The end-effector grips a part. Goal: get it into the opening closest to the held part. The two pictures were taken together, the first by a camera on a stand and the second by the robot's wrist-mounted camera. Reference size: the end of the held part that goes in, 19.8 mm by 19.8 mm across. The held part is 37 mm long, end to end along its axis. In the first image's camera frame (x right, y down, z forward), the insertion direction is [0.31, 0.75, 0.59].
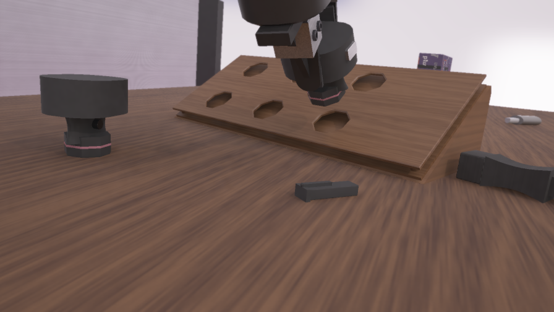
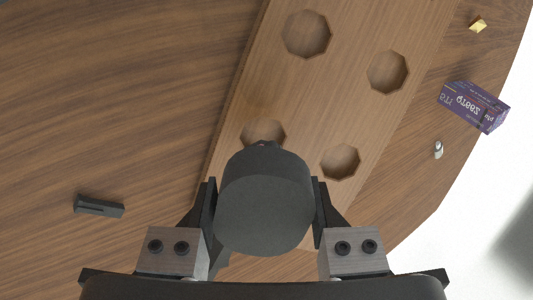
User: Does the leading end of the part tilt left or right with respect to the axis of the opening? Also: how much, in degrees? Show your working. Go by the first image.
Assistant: Leading end at (326, 95)
10 mm back along its center line: (323, 80)
If it were straight, that would be at (322, 80)
The difference has a component of 0.8 px right
At about 1.84 px/mm, that's 0.8 / 1.84 = 0.4 mm
Its back end leans asin(0.4 / 10) = 2° that way, so its leading end points left
Answer: Left, 2°
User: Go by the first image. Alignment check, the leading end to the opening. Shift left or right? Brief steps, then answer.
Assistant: Leading end at (326, 95), opening at (330, 120)
Gap along the axis ≈ 17.7 mm
Pushed straight in, it lands at (333, 120)
Its miss has a component of 3.0 px right
Scale that way ≈ 1.71 px/mm
Offset = 3.0 / 1.71 = 1.8 mm
Answer: Left
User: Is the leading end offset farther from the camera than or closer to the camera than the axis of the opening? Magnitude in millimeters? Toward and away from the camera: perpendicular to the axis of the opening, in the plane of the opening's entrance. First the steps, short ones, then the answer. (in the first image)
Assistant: The first image: leading end at (326, 95), opening at (330, 120)
The second image: leading end at (264, 159), opening at (262, 137)
Let g be the gap along the axis, d the offset away from the first image's camera, and s the offset to the right in the first image
s ≈ 1.7 mm
In the first image it looks 14.3 mm out along the axis: 0.83 g + 0.55 d = 14.3
In the second image it looks -0.3 mm across the axis (right is positive): 0.96 d + 0.29 s = -0.3
Solving: g = 17.8 mm, d = -0.8 mm
Answer: Closer, 0.8 mm
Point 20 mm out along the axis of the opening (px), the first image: (322, 92)
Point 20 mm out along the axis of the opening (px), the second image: (264, 158)
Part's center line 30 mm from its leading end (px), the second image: (263, 208)
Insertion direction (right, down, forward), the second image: [-0.05, -0.48, 0.87]
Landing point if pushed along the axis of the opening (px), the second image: (262, 141)
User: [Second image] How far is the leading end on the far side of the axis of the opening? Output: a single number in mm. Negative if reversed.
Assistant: +1.9
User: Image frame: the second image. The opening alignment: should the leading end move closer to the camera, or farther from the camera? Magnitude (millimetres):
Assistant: Closer, 1.9 mm
